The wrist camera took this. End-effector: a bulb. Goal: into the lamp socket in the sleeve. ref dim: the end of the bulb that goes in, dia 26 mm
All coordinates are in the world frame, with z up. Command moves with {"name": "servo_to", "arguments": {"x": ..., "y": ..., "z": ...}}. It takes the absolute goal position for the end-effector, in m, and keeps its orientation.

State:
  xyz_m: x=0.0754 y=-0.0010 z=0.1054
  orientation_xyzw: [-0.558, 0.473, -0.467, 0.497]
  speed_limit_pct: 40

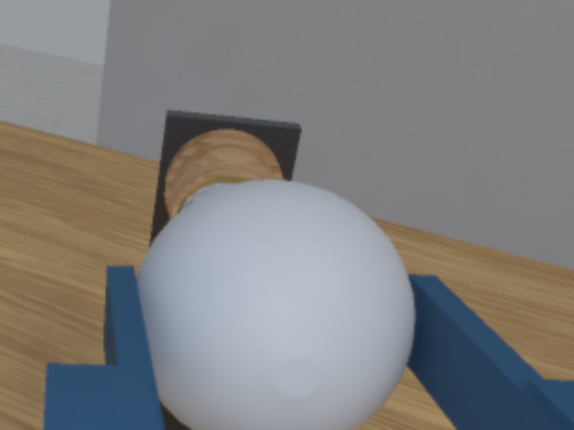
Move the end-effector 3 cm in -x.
{"name": "servo_to", "arguments": {"x": 0.0454, "y": -0.0010, "z": 0.1054}}

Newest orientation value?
[-0.558, 0.473, -0.467, 0.497]
